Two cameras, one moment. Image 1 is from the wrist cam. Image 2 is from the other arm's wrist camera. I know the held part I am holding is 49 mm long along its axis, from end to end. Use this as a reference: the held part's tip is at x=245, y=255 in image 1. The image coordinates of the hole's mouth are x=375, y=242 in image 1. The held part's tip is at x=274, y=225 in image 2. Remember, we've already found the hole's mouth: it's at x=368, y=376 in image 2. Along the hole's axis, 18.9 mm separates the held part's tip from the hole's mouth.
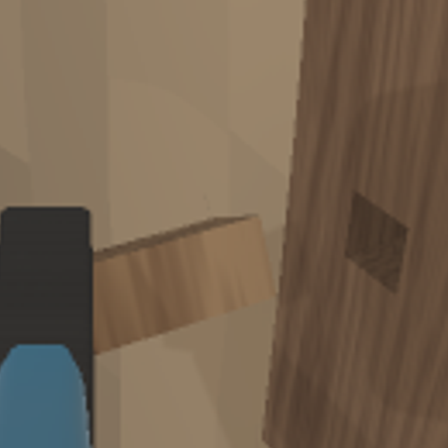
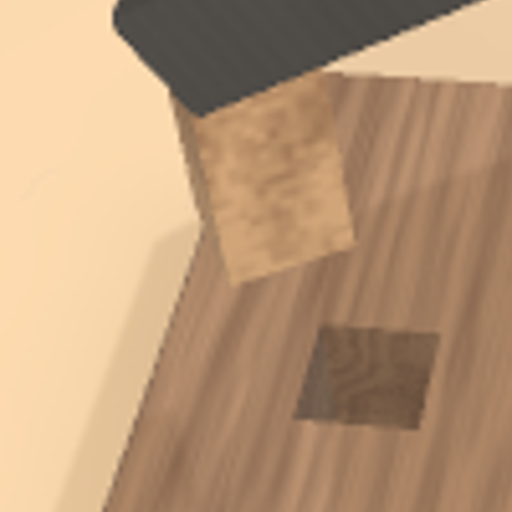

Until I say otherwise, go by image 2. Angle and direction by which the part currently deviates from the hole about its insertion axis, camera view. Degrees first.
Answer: 31° counterclockwise

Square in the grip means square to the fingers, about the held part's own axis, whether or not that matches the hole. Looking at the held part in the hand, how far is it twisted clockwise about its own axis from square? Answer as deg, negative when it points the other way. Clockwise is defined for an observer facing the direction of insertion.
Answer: -31

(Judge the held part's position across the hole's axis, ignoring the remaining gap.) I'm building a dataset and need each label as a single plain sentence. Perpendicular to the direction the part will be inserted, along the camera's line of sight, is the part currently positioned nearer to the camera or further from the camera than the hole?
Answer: It is positioned further from the camera.

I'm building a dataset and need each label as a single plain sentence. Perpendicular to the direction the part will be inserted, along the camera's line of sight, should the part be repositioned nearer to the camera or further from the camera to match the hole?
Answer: It should be repositioned nearer to the camera.

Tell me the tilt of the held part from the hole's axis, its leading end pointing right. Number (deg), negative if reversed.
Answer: +1
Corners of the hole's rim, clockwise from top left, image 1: x=353, y=189, x=408, y=228, x=396, y=295, x=344, y=255
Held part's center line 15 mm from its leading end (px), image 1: x=155, y=283
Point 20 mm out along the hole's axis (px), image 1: x=267, y=285
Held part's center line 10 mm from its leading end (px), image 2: x=256, y=140
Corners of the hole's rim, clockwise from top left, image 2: x=320, y=324, x=441, y=333, x=418, y=430, x=292, y=419
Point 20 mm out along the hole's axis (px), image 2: x=344, y=227
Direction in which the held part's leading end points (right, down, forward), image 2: [0.07, 0.75, 0.66]
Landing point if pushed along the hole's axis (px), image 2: x=300, y=365
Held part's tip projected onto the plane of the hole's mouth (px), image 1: x=346, y=217
